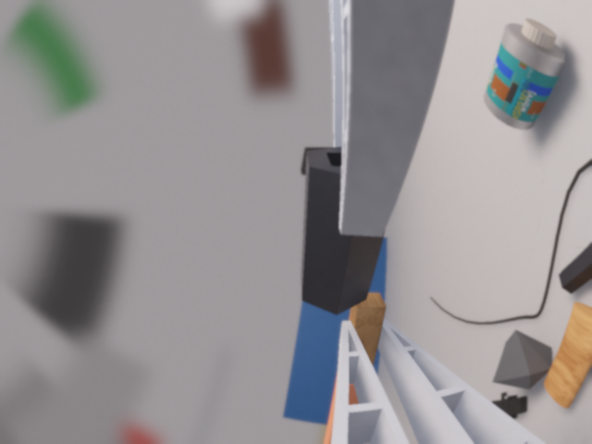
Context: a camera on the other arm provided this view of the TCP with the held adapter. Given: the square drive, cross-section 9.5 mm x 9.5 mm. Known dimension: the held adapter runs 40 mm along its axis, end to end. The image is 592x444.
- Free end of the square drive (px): (369, 299)
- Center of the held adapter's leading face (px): (332, 287)
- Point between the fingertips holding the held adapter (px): (354, 203)
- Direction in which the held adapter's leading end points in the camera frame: [-0.02, 0.85, 0.53]
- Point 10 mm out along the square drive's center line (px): (373, 271)
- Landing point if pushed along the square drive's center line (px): (331, 300)
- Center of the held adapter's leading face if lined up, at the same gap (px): (371, 286)
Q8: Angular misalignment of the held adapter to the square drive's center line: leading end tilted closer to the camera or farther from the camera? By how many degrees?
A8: 19 degrees farther
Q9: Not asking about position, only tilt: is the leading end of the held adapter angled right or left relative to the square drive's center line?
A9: Left
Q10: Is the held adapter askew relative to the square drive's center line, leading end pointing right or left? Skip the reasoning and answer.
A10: Left
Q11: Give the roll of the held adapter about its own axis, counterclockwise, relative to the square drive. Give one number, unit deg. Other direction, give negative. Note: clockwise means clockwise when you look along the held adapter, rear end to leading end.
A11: 2
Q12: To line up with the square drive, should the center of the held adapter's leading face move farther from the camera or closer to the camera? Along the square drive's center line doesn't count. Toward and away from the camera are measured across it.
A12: Farther
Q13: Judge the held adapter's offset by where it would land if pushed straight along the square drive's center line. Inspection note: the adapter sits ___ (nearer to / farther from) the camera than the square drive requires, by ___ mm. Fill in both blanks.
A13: Nearer to, 3 mm
